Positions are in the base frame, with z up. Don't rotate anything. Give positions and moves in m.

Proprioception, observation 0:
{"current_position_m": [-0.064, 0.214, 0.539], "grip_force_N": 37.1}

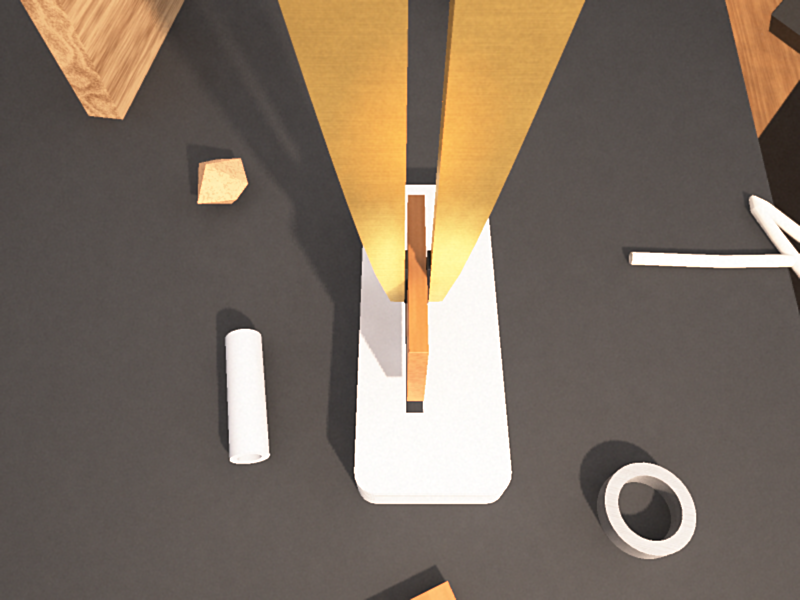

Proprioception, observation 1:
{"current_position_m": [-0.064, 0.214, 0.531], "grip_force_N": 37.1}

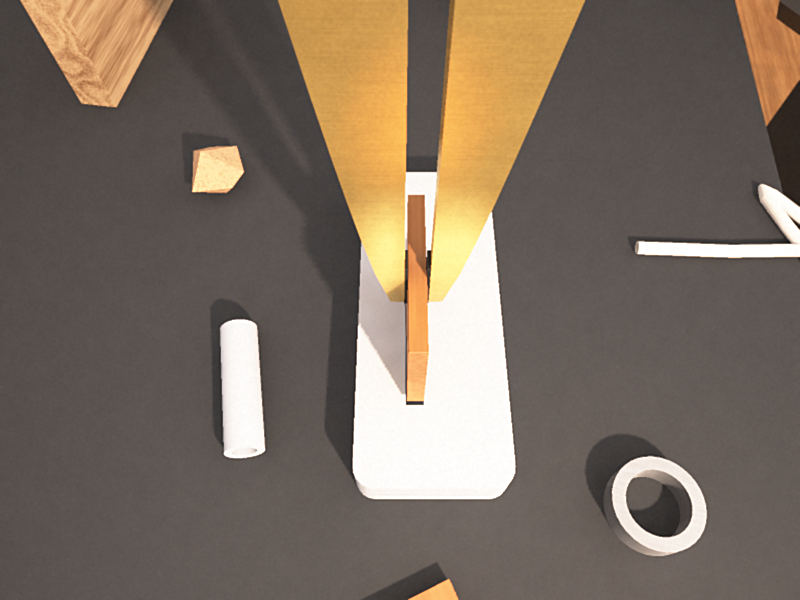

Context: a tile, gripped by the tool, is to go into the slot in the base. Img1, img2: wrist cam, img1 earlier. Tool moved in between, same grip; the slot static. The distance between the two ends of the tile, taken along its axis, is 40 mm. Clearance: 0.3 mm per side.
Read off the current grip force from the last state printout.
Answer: 37.1 N
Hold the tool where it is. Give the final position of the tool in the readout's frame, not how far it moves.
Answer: [-0.064, 0.214, 0.531]
